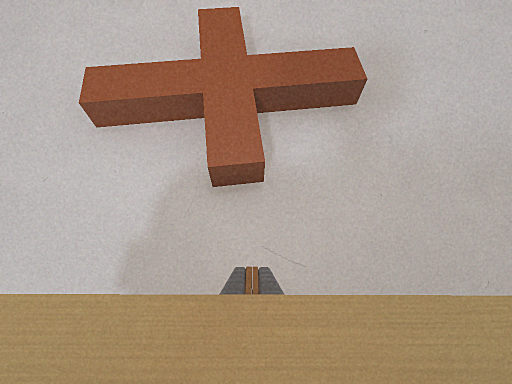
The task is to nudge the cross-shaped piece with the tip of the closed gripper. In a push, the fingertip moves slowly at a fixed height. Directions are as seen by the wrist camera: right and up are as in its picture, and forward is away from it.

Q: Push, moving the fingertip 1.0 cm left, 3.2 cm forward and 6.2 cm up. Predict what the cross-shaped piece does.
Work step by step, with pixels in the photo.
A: The push goes from (252, 277) to (232, 134).
In the photo, it goes mostly up.
The center of mass is at (227, 86).
The push's line passes through the center of mass.
Pushing up, through the center of mass, slides it with almost no turn.
Answer: It slides along with almost no turn.
